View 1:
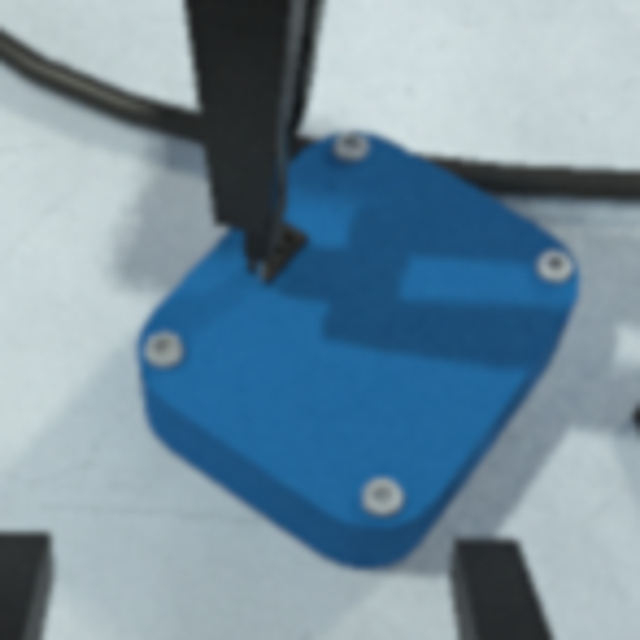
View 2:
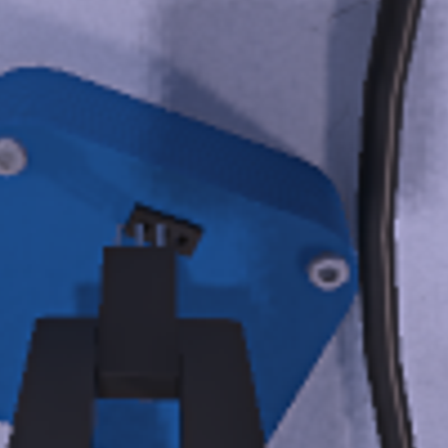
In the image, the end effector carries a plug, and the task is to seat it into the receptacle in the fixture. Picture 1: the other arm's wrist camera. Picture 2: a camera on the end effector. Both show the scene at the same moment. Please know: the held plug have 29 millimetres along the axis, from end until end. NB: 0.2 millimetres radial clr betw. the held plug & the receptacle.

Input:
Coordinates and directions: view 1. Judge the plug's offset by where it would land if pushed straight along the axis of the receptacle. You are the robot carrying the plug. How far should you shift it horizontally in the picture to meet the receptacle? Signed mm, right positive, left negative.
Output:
+1.8 mm
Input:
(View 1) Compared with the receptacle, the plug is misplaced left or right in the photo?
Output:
Left
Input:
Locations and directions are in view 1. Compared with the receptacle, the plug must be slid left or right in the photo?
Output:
Right
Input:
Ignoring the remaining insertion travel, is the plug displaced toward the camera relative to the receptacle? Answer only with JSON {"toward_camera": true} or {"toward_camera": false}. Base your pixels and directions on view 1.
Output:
{"toward_camera": true}
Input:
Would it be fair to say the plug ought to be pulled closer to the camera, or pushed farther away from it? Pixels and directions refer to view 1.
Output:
pushed
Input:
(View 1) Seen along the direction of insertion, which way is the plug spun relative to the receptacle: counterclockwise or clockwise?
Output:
It's spun counterclockwise.
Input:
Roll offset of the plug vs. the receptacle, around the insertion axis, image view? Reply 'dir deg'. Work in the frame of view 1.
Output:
ccw 22
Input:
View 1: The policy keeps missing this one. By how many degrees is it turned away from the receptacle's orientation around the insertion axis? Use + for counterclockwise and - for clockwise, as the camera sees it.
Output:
22°
